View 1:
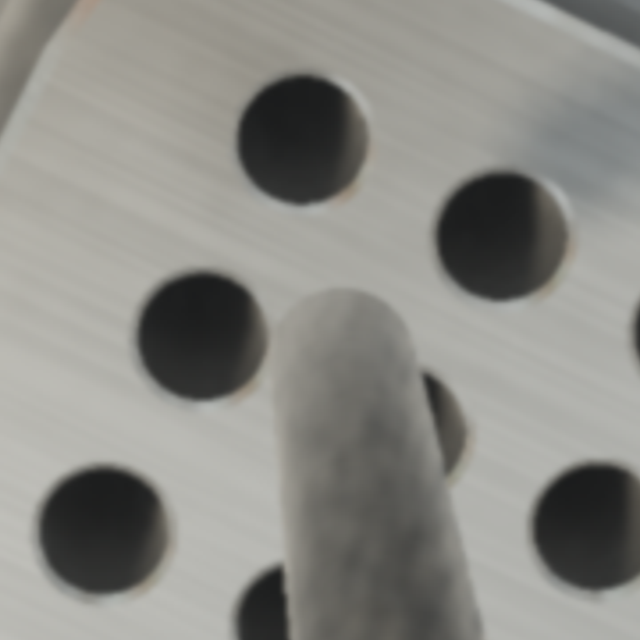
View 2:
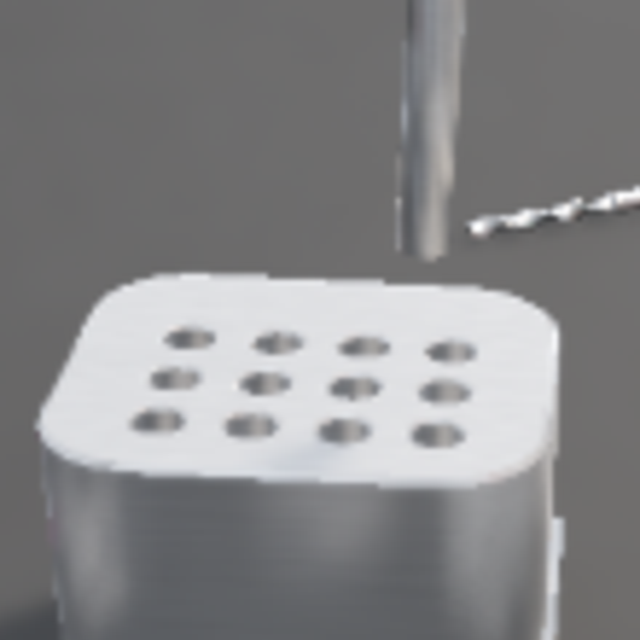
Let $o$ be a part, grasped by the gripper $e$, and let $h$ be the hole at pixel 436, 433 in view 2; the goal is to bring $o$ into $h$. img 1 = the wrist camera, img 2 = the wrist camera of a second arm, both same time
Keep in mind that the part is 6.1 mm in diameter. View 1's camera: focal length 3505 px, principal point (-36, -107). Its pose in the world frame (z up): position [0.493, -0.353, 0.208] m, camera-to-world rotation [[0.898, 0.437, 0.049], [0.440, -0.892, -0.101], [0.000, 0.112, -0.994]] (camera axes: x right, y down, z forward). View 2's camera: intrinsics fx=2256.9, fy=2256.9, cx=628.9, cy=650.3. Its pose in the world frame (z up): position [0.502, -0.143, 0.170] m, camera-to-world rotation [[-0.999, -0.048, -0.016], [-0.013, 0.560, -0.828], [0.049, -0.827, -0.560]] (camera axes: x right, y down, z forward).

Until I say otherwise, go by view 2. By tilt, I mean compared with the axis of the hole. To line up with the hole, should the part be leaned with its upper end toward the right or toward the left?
Its upper end should be leaned toward the left.

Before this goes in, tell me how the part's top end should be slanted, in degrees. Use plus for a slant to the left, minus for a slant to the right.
+3°

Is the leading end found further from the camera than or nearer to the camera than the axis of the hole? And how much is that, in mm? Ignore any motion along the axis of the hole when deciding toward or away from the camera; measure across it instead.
5.2 mm further

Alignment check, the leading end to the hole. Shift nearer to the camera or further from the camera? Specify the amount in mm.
5.2 mm nearer

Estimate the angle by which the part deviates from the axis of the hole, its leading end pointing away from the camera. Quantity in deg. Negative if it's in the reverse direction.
-2

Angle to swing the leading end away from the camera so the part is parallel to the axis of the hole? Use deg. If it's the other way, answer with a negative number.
2
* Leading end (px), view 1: (341, 359)
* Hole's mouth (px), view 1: (303, 141)
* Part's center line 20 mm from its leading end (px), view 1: (364, 495)
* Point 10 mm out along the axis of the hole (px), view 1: (324, 182)
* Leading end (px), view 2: (421, 247)
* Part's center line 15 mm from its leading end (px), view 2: (429, 118)
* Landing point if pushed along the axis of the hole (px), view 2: (422, 412)
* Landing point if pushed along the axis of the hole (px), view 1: (295, 252)
